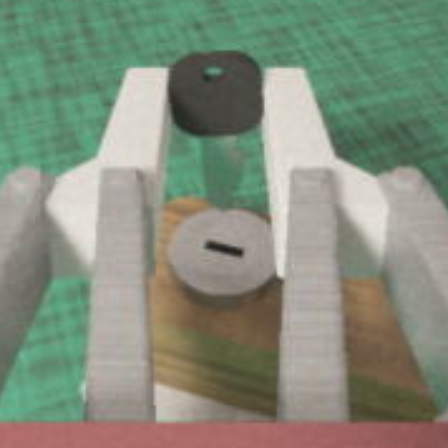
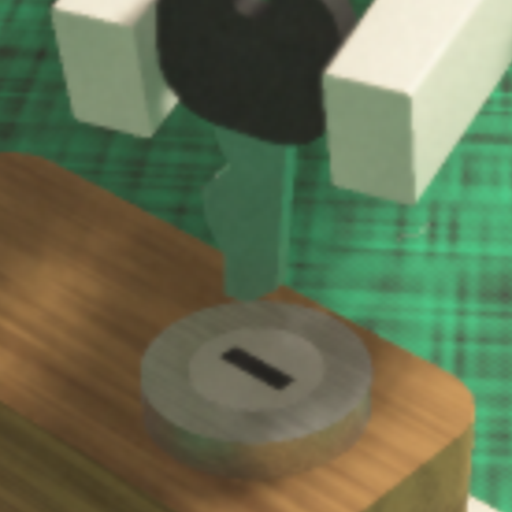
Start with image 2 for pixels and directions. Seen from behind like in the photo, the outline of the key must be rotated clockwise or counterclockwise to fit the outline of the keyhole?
clockwise
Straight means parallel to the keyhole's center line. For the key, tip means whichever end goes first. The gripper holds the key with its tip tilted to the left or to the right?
The tip is tilted to the left.
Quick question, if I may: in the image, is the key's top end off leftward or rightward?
It is off 4° rightward.
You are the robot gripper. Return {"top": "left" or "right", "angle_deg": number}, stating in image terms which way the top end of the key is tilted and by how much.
{"top": "right", "angle_deg": 4}
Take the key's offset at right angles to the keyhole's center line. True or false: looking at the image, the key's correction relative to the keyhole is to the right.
True
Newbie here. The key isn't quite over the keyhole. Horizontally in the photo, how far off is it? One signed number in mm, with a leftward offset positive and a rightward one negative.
+1.5 mm
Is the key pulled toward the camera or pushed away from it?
pulled
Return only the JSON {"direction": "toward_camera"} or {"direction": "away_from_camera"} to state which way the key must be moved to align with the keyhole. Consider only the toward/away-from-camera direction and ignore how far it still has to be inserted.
{"direction": "away_from_camera"}
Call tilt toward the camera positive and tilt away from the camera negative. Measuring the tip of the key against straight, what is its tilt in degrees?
-4°
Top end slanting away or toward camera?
toward
